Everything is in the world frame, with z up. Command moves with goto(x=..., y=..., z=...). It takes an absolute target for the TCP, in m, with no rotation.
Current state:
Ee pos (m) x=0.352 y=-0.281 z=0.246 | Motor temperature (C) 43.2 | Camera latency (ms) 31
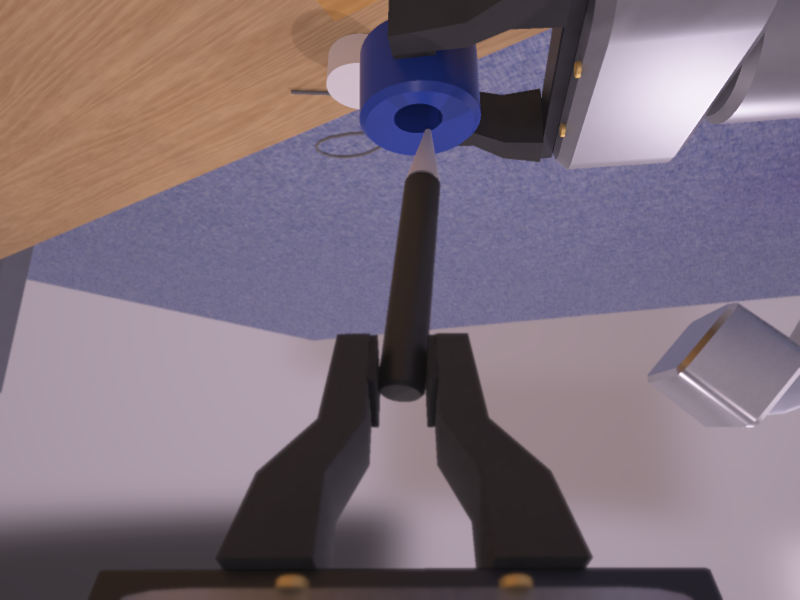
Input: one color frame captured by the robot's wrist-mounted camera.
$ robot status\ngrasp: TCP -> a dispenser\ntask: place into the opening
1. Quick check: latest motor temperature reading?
43.2 C
